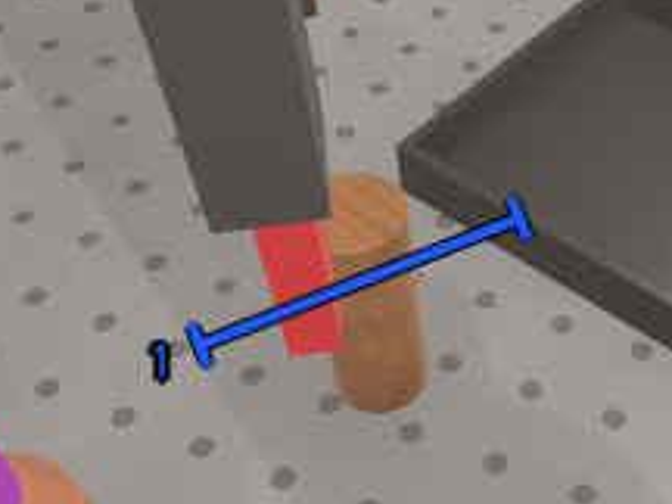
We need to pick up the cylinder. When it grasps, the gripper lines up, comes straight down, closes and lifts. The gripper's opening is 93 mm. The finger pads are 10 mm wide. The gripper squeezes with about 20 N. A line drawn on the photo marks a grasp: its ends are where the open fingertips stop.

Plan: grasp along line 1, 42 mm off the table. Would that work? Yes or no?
Yes
